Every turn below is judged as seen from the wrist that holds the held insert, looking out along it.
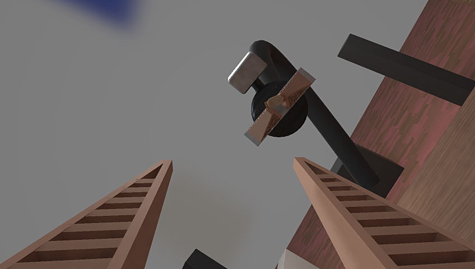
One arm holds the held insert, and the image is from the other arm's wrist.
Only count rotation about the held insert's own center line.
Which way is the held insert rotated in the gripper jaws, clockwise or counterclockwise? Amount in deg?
counterclockwise, 27°
